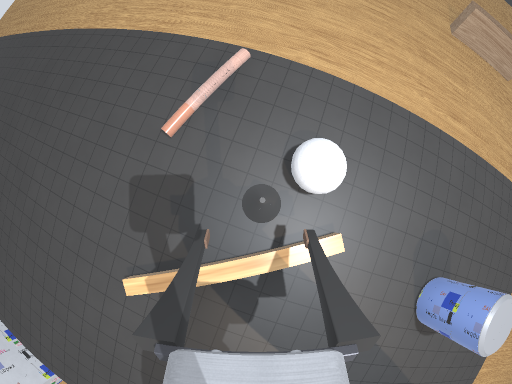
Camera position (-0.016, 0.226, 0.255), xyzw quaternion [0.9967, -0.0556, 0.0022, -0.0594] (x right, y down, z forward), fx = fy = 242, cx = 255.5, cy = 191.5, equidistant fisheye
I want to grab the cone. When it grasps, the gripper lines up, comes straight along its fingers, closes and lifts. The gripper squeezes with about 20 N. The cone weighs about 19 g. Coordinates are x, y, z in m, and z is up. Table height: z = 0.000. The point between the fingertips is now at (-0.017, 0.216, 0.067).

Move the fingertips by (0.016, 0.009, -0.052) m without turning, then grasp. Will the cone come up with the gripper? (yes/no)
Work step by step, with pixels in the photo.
Open fingertips: (234, 219) and (307, 219)
Their height above the table: 0.015 m
Way in: clear.
Between the pads: nothing. They close 0.001 m short of it.
Answer: no

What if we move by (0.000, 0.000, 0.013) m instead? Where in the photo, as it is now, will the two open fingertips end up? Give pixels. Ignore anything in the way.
(207, 233) and (307, 233)

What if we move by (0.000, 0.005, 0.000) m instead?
(209, 226) and (302, 227)

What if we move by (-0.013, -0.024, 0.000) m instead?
(197, 264) and (290, 265)

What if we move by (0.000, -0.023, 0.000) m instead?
(213, 261) and (306, 261)

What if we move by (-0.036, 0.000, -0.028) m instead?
(177, 234) and (256, 236)

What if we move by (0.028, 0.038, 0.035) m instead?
(235, 171) and (345, 172)

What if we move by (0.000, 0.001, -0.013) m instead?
(212, 230) and (300, 231)

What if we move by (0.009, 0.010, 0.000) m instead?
(219, 219) and (312, 219)
